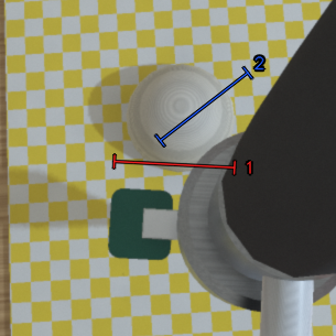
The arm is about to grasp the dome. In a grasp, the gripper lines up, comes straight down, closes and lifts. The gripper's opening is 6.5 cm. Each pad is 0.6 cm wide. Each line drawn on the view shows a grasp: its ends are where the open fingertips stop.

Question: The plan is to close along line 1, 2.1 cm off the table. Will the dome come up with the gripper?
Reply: No.
